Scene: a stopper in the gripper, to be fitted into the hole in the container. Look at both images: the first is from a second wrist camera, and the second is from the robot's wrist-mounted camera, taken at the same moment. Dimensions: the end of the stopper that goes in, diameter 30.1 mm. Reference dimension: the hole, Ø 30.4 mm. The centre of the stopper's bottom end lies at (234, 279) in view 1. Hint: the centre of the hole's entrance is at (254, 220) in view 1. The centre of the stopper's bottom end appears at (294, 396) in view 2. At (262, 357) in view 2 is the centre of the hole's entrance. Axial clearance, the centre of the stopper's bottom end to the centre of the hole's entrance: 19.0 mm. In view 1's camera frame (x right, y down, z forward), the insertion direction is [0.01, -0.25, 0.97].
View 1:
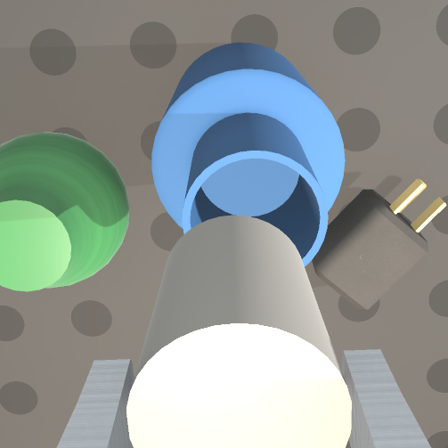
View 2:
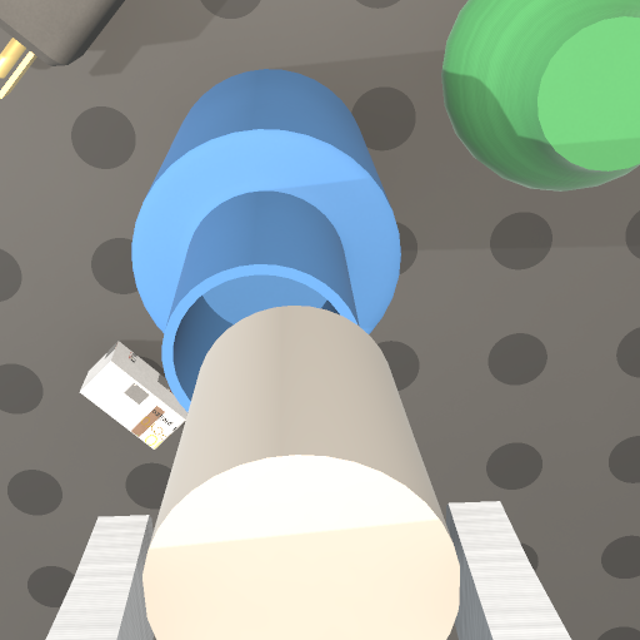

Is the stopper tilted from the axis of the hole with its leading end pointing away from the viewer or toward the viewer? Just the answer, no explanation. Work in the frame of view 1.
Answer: Toward
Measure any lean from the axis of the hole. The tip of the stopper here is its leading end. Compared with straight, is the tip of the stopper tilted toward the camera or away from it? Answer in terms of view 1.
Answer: The tip is tilted 2° toward the camera.
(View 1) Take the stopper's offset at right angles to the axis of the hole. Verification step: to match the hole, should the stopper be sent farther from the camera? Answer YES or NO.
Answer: NO
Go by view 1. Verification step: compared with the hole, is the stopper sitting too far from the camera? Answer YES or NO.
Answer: YES
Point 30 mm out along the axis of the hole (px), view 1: (263, 287)
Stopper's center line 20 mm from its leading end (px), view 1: (236, 342)
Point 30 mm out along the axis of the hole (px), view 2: (258, 472)
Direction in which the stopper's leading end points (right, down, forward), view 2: [0.01, -0.29, 0.96]
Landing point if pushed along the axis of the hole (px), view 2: (292, 332)
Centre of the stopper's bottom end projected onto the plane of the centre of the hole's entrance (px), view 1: (233, 238)
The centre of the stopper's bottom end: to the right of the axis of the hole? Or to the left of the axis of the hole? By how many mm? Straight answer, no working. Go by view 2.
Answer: 5.1 mm right
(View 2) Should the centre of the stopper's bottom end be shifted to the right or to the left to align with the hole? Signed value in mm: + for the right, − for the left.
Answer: -5.1
